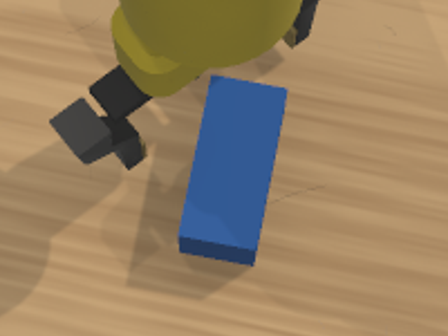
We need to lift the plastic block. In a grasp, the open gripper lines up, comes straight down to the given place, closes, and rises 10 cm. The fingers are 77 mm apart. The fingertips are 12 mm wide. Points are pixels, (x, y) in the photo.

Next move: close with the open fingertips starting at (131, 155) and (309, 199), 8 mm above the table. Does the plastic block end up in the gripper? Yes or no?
Yes
